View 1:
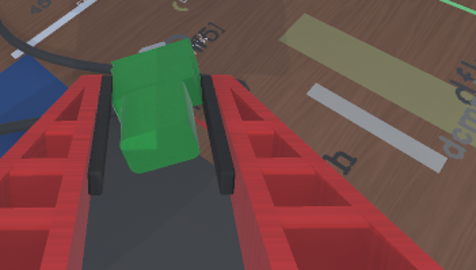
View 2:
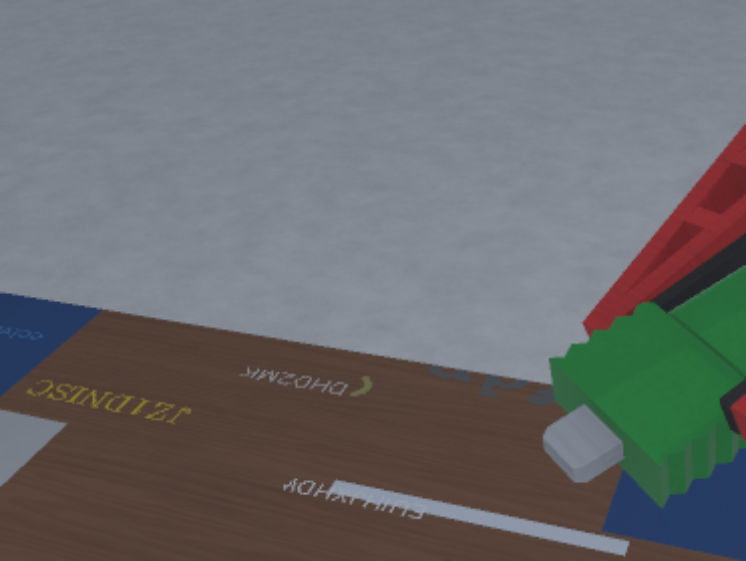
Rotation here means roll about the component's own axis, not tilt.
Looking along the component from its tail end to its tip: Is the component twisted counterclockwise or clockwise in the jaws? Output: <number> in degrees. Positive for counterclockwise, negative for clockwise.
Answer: 19
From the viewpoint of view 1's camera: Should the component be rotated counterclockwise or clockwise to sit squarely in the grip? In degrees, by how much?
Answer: 19 degrees clockwise
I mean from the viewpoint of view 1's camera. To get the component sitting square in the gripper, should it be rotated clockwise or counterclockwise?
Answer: Clockwise
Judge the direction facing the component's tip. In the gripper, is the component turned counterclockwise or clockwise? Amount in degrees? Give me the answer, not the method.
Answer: 19 degrees clockwise
